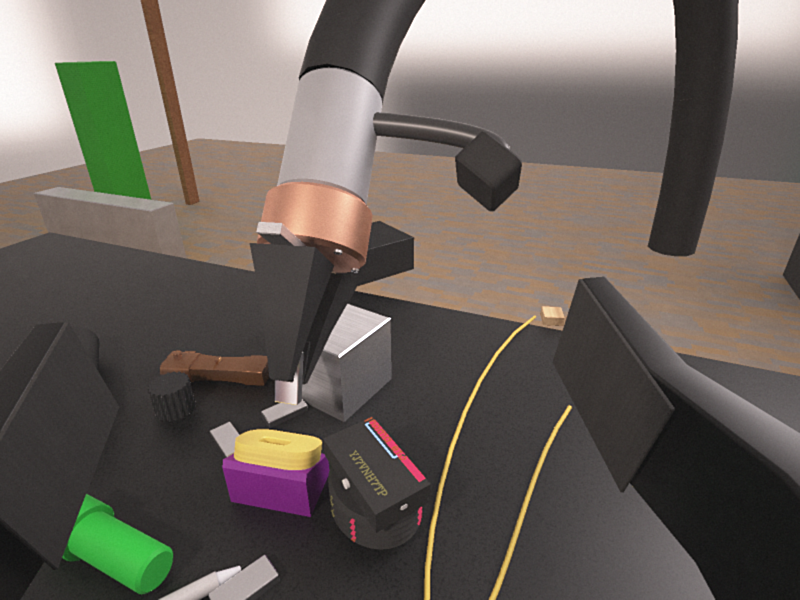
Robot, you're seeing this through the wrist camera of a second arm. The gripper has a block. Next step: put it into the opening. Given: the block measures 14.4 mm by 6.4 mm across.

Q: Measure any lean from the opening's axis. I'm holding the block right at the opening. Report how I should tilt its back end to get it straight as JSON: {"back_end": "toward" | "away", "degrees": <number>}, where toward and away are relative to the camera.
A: {"back_end": "away", "degrees": 8}
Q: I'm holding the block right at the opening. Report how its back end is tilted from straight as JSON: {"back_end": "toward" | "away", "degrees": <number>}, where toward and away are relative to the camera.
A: {"back_end": "toward", "degrees": 8}
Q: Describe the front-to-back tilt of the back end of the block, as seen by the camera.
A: Leaning toward the camera
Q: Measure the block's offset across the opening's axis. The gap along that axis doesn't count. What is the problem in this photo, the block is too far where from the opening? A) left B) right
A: B
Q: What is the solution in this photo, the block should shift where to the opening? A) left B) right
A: A
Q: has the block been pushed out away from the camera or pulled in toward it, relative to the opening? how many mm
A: pulled in toward the camera, 7 mm
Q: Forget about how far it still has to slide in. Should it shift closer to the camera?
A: No
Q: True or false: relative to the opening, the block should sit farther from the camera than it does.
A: True
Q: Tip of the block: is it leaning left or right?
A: Right.
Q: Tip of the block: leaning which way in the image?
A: Right
